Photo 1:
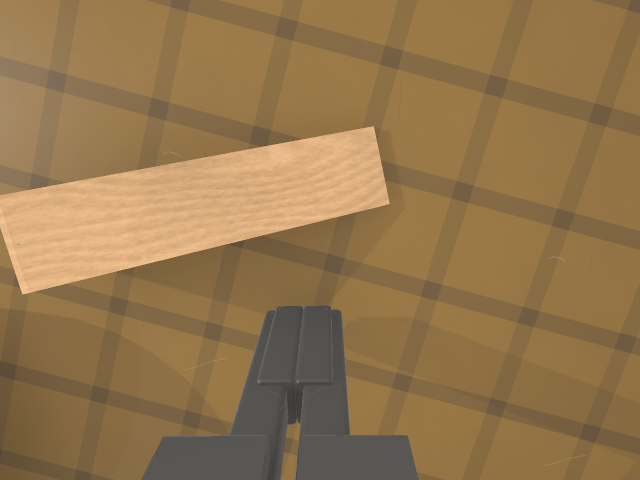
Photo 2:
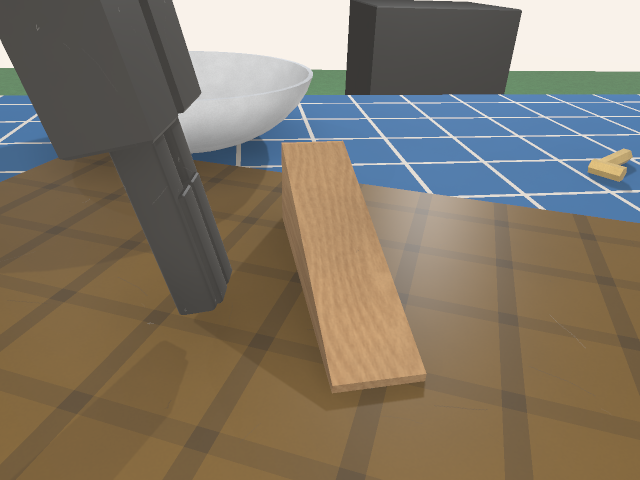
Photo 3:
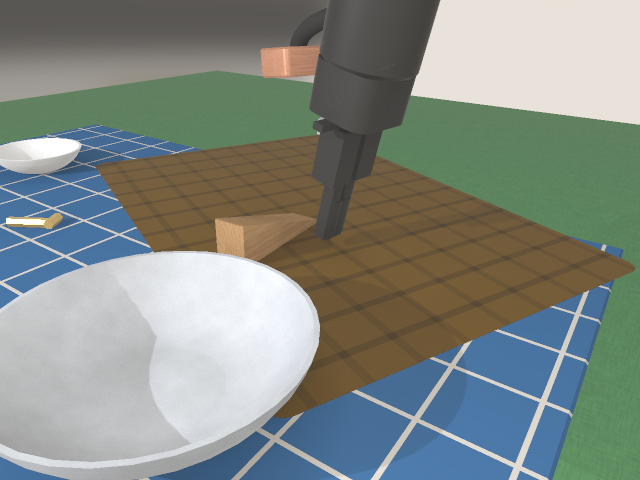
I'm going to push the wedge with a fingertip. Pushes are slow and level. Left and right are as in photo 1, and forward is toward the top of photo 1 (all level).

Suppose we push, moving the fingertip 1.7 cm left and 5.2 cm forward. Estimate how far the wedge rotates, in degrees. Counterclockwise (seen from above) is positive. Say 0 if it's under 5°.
29

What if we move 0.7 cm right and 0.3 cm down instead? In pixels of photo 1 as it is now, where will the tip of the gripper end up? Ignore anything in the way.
(324, 321)
